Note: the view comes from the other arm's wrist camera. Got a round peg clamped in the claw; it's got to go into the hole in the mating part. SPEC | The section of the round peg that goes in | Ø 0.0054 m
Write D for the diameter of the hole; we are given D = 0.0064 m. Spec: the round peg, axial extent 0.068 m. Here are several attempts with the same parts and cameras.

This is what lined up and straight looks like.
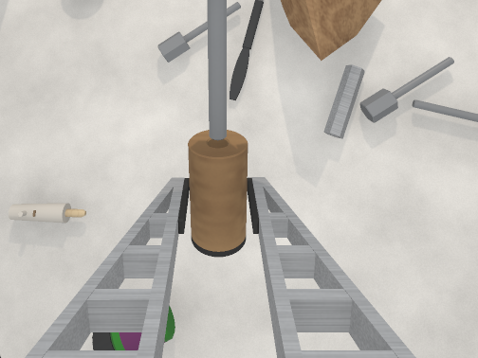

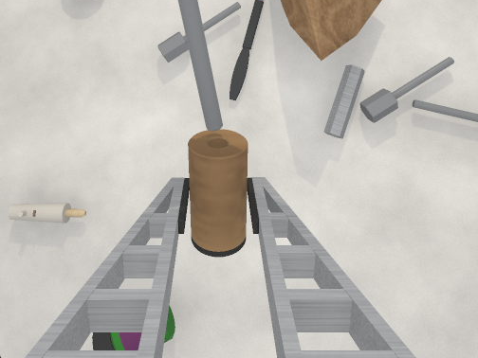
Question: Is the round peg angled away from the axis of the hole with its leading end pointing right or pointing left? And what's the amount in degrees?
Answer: right, 10 degrees
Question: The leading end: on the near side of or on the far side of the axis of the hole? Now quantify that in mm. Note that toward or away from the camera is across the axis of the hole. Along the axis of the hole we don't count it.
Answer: far side, 3.7 mm
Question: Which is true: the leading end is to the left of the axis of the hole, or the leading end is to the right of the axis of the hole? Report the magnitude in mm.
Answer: left, 0.9 mm
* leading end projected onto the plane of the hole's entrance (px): (214, 136)
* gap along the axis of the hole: 3.2 mm

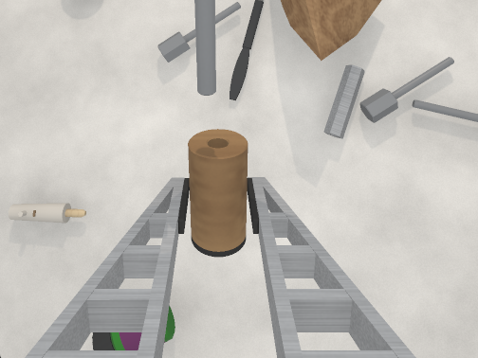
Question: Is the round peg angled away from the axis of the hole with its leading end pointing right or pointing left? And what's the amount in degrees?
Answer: 0 degrees
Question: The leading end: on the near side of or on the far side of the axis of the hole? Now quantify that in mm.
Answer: near side, 3.3 mm
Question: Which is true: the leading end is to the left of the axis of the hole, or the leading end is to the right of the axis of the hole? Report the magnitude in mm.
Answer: left, 3.1 mm
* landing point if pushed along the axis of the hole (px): (207, 147)
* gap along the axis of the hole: 17.9 mm

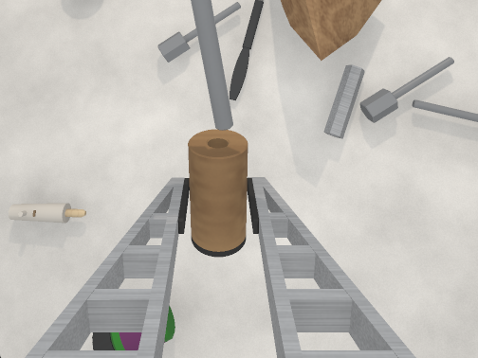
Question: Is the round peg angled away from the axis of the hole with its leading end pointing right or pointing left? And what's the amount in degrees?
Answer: right, 10 degrees
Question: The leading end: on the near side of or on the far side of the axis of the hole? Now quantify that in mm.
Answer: near side, 4.2 mm
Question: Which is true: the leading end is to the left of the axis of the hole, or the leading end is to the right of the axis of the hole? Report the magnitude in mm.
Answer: right, 2.1 mm
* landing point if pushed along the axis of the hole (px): (224, 149)
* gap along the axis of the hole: 7.3 mm

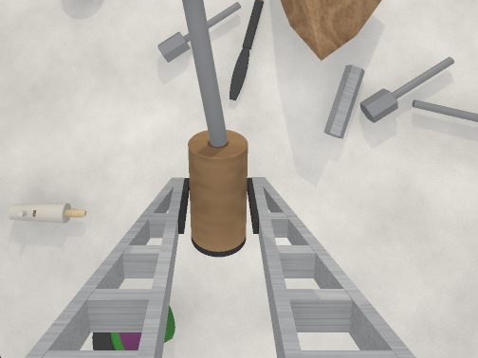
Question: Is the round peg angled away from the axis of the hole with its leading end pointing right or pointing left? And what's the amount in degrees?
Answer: right, 8 degrees
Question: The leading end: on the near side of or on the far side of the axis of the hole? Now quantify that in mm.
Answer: near side, 1.3 mm
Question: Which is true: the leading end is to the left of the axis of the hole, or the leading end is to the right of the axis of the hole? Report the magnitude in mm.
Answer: right, 0.4 mm
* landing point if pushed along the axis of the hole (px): (219, 144)
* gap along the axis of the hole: 0.6 mm

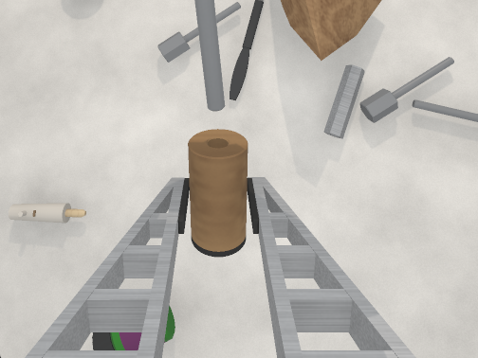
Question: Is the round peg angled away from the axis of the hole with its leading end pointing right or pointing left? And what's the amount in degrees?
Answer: right, 5 degrees
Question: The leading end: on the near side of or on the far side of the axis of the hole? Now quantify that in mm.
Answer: far side, 1.6 mm
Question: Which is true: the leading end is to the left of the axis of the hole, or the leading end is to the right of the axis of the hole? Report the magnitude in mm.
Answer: left, 0.4 mm
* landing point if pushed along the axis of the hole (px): (216, 139)
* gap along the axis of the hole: 10.8 mm

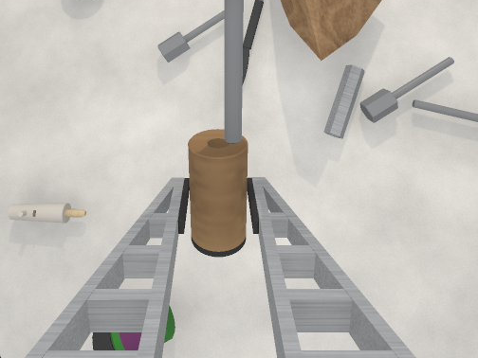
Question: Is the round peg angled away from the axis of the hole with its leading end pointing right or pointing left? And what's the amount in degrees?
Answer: 0 degrees
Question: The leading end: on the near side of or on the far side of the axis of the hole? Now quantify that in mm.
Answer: far side, 0.9 mm
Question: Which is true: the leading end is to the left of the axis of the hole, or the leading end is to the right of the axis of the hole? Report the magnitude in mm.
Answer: right, 4.6 mm
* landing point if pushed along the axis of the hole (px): (232, 140)
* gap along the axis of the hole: 0.2 mm

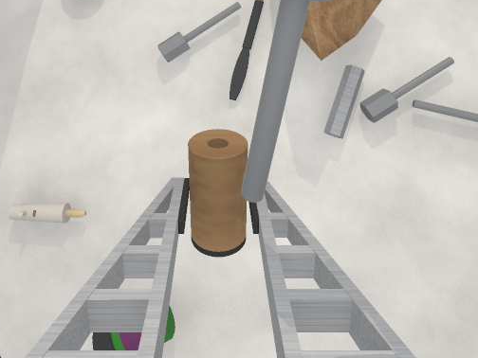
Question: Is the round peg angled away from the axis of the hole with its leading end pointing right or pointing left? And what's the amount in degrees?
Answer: left, 9 degrees
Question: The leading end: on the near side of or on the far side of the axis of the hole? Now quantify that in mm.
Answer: near side, 30.4 mm
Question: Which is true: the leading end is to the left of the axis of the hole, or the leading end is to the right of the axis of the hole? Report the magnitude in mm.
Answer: right, 9.1 mm
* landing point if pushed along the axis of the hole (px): (251, 205)
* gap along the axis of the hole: 2.7 mm
